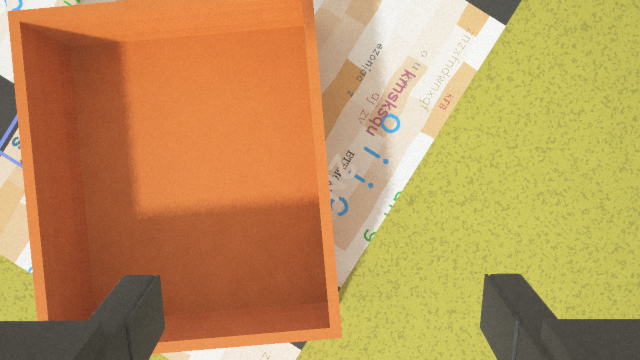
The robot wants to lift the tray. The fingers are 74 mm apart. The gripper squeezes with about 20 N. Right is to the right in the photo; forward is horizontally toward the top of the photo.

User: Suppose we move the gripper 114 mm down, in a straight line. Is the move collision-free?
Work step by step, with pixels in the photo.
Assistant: Path of the gripper's tip: (322, 301) to (321, 237)
Height above the table: 104 mm to -10 mm
After 99 mm, a finger hits the tray at (235, 257).
Answer: No.
